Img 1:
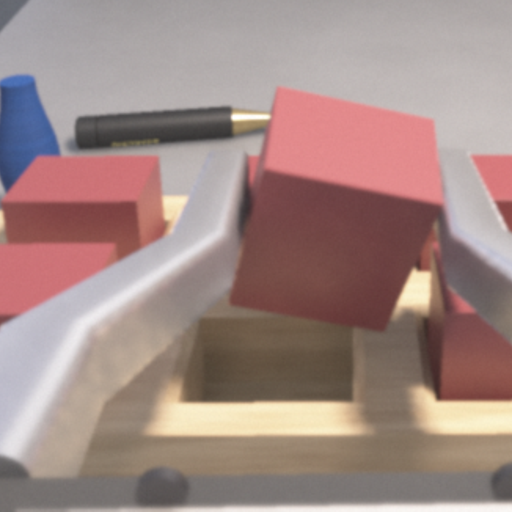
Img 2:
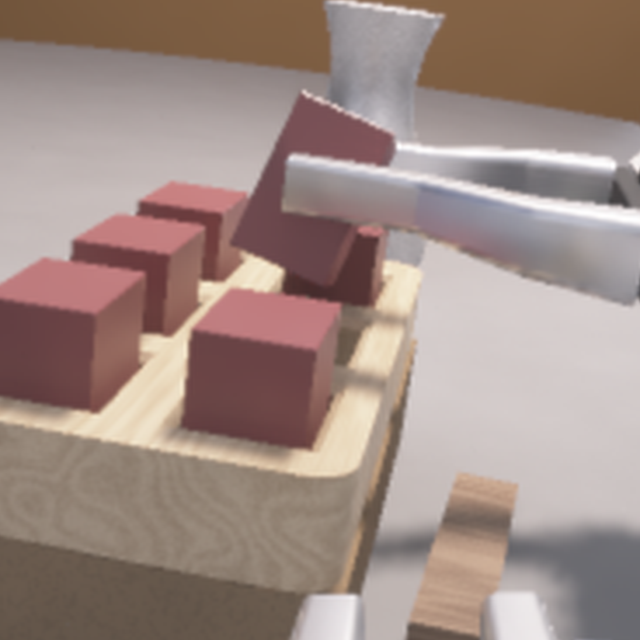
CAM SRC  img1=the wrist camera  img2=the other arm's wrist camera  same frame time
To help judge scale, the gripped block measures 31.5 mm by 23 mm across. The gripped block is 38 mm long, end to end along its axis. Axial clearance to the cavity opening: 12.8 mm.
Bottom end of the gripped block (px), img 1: (310, 272)
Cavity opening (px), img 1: (271, 349)
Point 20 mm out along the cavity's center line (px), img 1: (268, 265)
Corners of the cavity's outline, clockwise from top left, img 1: (199, 309), (353, 309), (354, 394), (176, 395)
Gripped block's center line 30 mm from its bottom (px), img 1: (345, 171)
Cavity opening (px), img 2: (303, 333)
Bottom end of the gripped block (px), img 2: (283, 266)
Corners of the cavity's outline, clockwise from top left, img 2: (264, 305), (365, 322), (347, 364), (233, 345)
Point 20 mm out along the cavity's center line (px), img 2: (314, 249)
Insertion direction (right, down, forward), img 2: [-0.16, 0.91, 0.37]
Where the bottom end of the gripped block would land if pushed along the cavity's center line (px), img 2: (276, 318)
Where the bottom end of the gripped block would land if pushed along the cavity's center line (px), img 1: (311, 323)
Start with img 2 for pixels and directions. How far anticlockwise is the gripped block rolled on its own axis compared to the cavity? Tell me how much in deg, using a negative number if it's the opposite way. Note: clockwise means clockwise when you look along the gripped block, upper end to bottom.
0.5
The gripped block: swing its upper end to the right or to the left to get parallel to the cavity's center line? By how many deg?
Left, 17.4 degrees
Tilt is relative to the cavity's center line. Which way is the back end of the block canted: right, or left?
It's canted right.
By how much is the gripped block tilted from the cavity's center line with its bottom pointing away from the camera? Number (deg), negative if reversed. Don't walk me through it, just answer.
-12.4
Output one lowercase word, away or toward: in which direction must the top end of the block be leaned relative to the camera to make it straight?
toward
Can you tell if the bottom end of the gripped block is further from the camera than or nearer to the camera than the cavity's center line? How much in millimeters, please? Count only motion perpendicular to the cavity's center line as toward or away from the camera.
Further, 8.8 mm
